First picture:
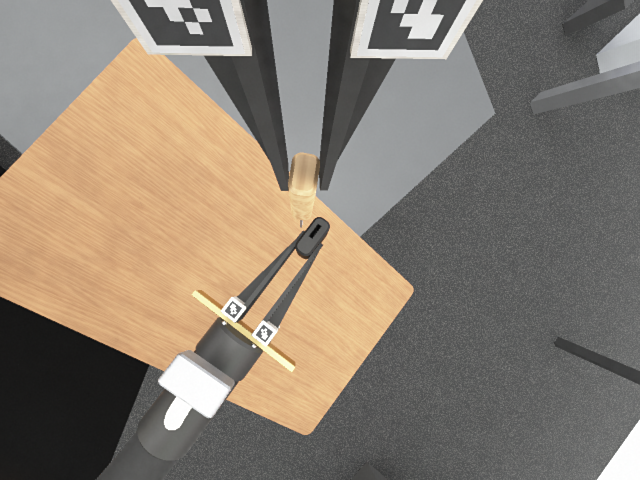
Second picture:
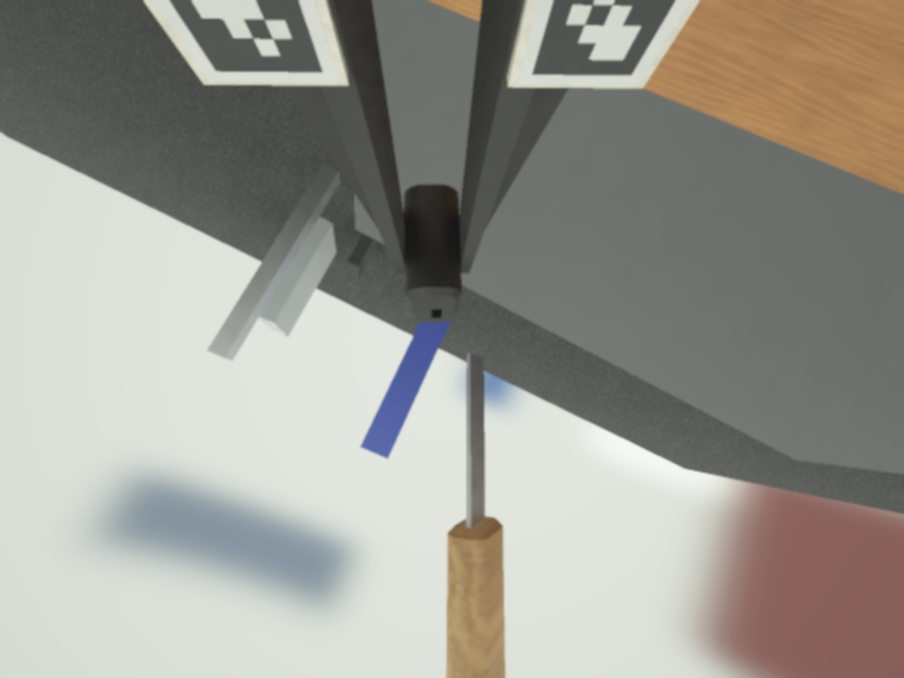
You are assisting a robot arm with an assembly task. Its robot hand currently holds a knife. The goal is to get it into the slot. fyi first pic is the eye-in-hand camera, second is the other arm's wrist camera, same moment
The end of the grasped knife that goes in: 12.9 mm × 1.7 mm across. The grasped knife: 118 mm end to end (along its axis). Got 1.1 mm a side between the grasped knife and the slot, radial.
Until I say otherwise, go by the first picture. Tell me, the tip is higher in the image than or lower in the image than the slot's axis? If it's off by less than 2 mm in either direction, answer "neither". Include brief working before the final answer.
Tip at (302, 221), slot at (315, 231)
Gap along the axis ≈ 16.0 mm
Pushed straight in, it lands at (302, 225)
Its miss has a component of 5.8 px toward the top of the picture
Scale that way ≈ 1.01 px/mm
Offset = 5.8 / 1.01 = 5.7 mm
Answer: Higher
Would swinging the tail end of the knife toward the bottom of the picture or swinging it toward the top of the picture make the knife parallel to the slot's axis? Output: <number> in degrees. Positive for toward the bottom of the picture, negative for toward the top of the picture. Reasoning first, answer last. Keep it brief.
Tip at (302, 221)
50 mm back along its center line: (302, 207)
If it were straight, that would be at (300, 205)
The difference has a component of 2.0 px toward the bottom of the picture
At about 1.32 px/mm, that's 2.0 / 1.32 = 1.5 mm
Its tail end leans asin(1.5 / 50) = 2° that way, so its tip points toward the top of the picture
Answer: -2
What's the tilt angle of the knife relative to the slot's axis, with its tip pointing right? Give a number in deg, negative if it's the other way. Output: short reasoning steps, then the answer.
Tip at (302, 221)
50 mm back along its center line: (302, 207)
If it were straight, that would be at (300, 205)
The difference has a component of 1.7 px right
At about 1.37 px/mm, that's 1.7 / 1.37 = 1.2 mm
Its tail end leans asin(1.2 / 50) = 1° that way, so its tip points left
Answer: -1
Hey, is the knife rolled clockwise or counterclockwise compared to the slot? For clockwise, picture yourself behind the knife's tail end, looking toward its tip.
Counterclockwise
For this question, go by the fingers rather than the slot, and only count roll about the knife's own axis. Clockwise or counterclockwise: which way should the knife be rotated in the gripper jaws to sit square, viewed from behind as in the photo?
Counterclockwise
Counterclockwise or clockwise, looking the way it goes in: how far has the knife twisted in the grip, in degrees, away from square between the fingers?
clockwise, 10 degrees
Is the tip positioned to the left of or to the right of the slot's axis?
Left
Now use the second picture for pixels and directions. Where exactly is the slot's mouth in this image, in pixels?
(436, 314)
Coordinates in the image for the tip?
(475, 355)
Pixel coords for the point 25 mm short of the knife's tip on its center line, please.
(475, 427)
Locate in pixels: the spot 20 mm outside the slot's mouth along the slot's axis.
(437, 368)
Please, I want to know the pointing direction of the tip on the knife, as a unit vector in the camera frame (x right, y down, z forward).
[0.01, -0.98, 0.19]
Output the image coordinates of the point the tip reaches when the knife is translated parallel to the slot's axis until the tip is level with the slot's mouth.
(473, 312)
